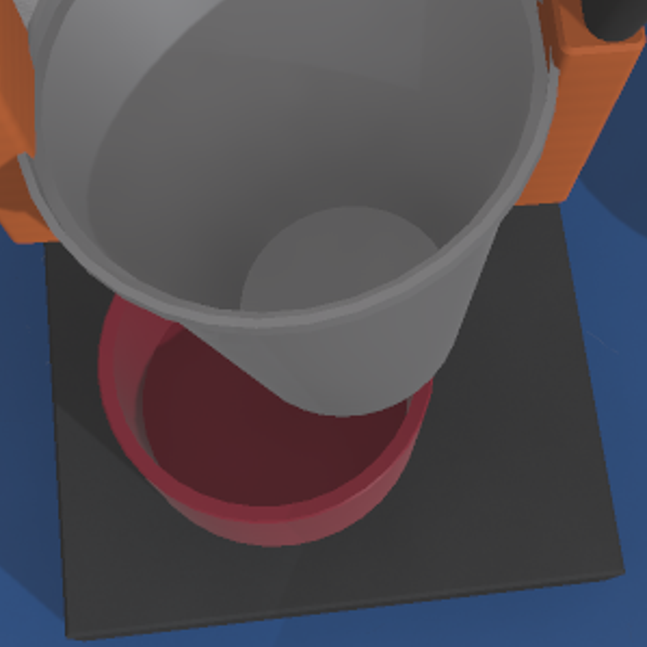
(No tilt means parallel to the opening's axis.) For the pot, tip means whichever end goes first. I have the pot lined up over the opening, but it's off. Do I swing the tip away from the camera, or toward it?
Away from the camera.
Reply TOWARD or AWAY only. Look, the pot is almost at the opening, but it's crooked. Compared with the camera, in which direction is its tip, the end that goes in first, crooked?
TOWARD
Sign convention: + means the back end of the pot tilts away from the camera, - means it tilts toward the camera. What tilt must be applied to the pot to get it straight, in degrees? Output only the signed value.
-1.7
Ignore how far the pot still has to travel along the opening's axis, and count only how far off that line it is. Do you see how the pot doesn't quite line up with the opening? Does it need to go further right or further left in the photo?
It needs to go further left.
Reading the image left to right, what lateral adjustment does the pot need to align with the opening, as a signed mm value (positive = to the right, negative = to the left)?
-14.6 mm
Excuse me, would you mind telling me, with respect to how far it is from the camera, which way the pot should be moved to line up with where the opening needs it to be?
Nearer the camera
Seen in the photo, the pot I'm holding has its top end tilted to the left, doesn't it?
Yes
